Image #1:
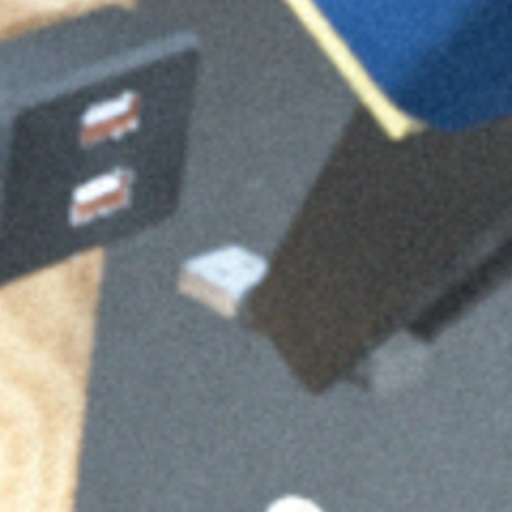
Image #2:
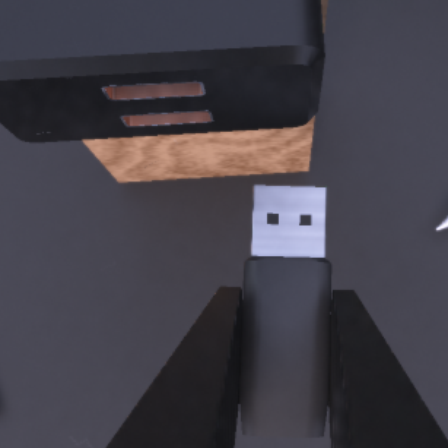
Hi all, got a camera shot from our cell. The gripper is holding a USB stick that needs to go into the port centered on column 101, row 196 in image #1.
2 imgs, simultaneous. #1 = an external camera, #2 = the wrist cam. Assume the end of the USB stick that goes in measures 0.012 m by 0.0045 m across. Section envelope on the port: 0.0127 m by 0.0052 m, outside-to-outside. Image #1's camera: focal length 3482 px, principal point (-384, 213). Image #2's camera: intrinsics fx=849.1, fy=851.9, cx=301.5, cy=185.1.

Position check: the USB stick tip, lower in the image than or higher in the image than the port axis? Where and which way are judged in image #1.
lower

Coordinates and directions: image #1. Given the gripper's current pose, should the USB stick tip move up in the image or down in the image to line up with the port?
up

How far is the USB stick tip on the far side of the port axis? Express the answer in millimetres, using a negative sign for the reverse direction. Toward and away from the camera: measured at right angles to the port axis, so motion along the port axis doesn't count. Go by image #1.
23

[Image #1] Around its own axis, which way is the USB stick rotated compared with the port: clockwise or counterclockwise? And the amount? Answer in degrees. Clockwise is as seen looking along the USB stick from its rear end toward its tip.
0 deg

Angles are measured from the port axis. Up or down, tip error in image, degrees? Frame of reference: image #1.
Up 4°

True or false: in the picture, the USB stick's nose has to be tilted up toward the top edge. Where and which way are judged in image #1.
False

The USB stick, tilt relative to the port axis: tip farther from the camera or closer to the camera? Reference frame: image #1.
farther

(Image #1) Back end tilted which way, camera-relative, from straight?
Toward the camera.
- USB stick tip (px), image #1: (206, 267)
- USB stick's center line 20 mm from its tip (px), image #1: (302, 317)
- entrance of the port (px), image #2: (167, 118)
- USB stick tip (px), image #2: (290, 187)
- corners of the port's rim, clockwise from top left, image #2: (122, 116), (208, 111), (211, 121), (128, 126)
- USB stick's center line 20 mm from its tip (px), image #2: (286, 309)
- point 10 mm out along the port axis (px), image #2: (169, 183)
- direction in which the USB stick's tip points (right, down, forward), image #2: [0.03, -0.98, 0.20]
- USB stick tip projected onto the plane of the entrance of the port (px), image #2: (286, 137)
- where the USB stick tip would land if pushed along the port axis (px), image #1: (162, 249)

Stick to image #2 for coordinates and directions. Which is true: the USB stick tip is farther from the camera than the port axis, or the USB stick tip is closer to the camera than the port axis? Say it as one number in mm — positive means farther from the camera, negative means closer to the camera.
13

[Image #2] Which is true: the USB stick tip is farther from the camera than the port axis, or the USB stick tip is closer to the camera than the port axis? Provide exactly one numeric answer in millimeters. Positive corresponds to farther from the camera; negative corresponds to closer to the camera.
13
